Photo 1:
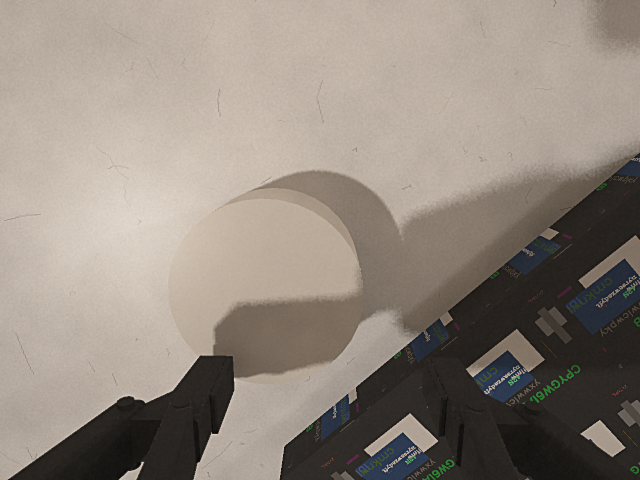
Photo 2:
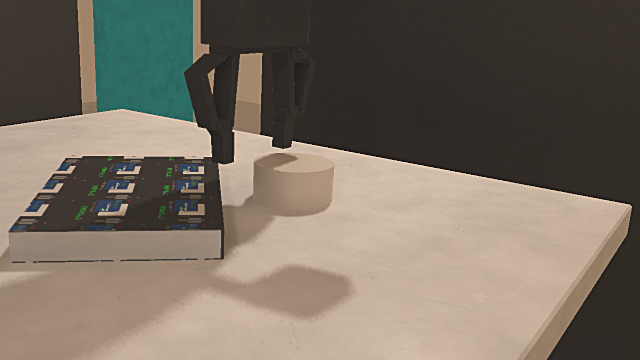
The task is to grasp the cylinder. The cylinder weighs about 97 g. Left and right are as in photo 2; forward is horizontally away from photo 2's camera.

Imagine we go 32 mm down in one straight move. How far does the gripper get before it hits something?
About 7 mm
